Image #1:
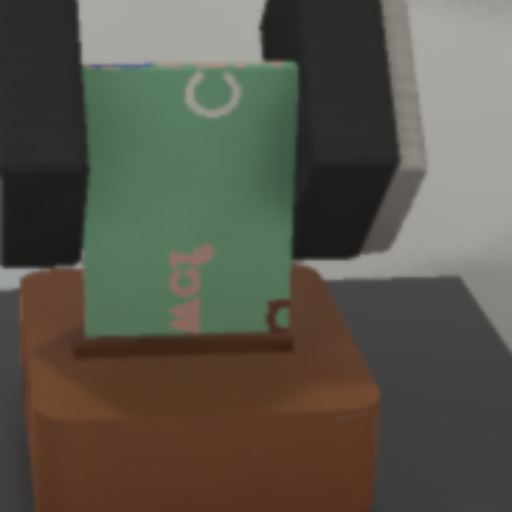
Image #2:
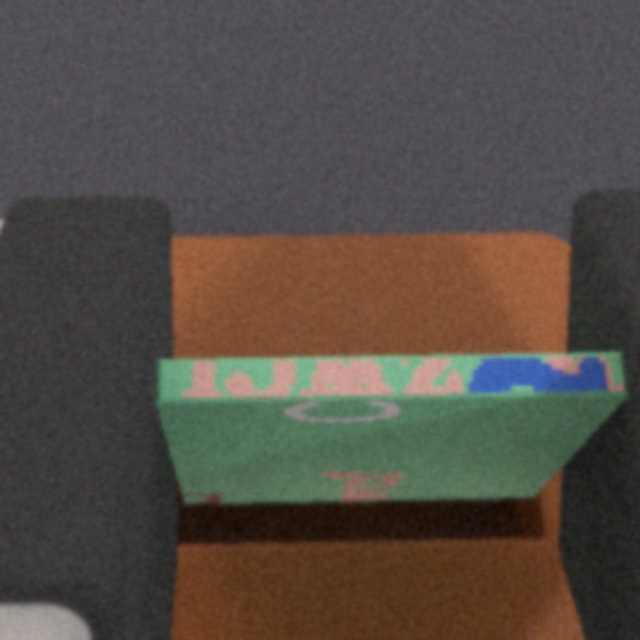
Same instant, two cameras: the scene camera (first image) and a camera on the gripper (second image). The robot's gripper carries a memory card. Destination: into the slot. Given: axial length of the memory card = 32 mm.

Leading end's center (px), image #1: x=186, y=331
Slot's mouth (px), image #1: x=185, y=346
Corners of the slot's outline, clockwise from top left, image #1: x=74, y=343, x=290, y=335, x=296, y=349, x=76, y=357
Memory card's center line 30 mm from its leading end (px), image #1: x=189, y=82
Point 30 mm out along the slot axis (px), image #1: x=188, y=101
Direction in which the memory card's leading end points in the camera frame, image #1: [-0.03, 0.88, 0.47]
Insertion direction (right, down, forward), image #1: [-0.03, 0.88, 0.47]
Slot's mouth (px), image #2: x=357, y=506
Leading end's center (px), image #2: x=359, y=484
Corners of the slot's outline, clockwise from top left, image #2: x=171, y=477, x=539, y=470, x=546, y=537, x=169, y=544
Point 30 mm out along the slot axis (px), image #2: x=387, y=418
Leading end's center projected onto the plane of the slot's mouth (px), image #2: x=357, y=489
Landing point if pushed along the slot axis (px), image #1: x=186, y=350
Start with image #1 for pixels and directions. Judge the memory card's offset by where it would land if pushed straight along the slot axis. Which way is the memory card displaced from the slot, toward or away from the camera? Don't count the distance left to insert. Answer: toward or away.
toward
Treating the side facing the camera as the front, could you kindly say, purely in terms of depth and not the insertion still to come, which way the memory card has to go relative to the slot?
Toward the back
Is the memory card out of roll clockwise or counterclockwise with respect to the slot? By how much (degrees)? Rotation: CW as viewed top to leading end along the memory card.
0 deg
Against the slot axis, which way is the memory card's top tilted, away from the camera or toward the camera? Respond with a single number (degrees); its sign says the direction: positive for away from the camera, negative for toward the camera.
0
